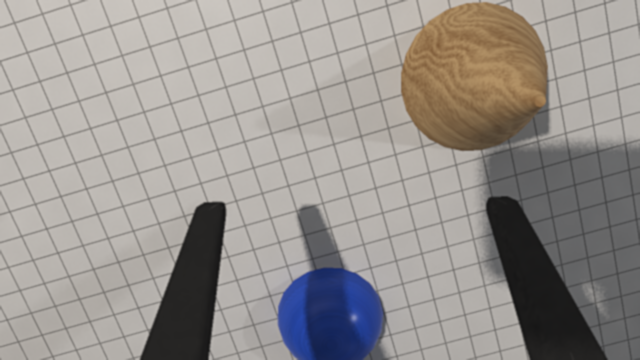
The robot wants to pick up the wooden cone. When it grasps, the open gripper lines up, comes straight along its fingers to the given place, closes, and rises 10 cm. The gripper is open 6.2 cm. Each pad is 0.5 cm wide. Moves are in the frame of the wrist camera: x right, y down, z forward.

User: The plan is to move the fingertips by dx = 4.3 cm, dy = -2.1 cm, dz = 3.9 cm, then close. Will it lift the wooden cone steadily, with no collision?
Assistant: No.
